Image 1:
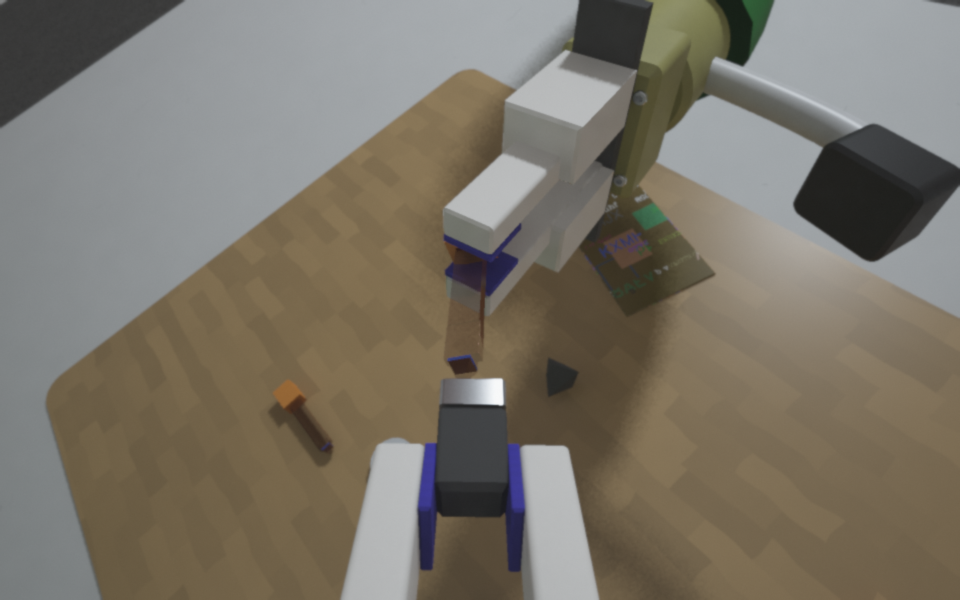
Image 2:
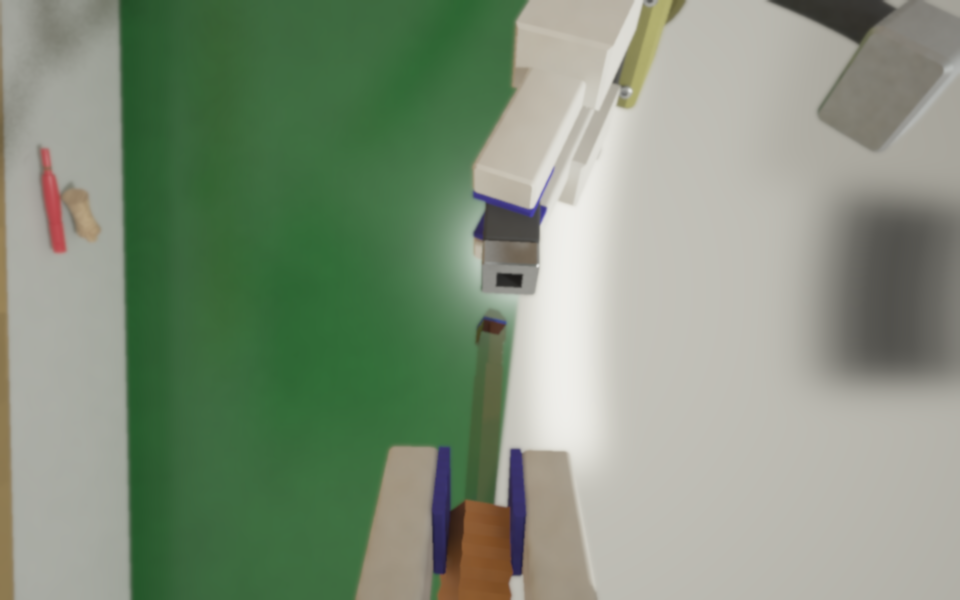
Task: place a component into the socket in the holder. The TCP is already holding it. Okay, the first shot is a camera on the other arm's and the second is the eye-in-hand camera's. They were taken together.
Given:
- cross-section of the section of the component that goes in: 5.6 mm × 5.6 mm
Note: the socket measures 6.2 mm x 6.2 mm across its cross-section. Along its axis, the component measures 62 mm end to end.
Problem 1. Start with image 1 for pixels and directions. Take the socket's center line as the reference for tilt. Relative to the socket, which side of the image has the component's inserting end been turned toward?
Left
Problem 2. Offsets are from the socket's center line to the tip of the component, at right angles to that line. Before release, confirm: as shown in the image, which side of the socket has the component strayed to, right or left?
Left
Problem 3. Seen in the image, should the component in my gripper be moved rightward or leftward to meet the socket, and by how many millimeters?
Rightward, 3 mm
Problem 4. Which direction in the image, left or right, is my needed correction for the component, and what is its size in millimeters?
Right, 3 mm
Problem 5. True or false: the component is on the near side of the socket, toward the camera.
False
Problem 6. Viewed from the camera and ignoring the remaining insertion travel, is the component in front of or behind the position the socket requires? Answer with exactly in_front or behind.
behind
